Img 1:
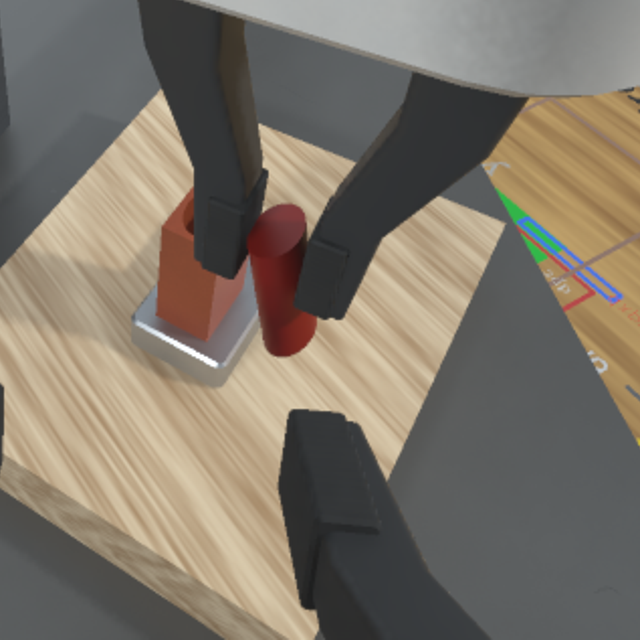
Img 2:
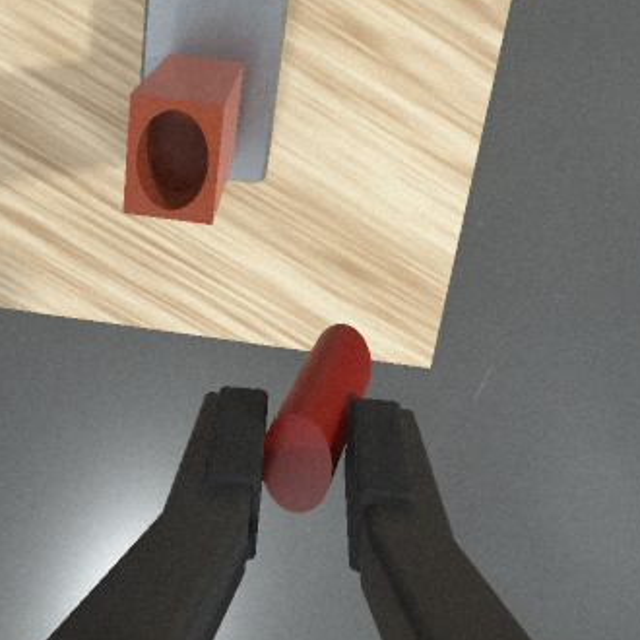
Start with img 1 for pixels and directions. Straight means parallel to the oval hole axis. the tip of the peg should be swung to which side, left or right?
left
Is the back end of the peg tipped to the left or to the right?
left
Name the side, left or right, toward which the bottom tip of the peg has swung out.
right
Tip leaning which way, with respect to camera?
Toward the camera.
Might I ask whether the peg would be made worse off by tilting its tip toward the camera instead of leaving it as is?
Yes
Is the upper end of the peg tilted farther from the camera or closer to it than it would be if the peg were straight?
farther
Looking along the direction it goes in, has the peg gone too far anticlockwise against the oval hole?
Yes
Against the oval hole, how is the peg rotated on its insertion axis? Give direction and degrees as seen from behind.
Anticlockwise 4°
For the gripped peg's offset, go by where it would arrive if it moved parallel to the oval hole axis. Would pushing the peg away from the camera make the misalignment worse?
No
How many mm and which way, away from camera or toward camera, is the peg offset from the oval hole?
37.4 mm toward the camera.
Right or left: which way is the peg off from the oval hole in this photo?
It's off to the right.
